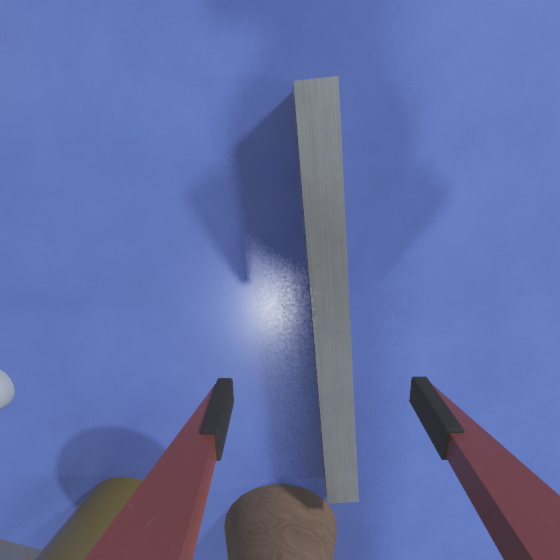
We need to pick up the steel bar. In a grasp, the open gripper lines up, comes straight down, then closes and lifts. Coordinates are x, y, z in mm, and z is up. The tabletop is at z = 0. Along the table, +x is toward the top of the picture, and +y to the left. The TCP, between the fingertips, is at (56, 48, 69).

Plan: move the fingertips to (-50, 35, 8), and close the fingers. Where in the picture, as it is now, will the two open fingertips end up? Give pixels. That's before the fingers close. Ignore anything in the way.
(274, 479) and (380, 479)

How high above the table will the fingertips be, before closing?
8 mm

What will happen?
It swings in the fingers, since they grip too far from its center of mass.
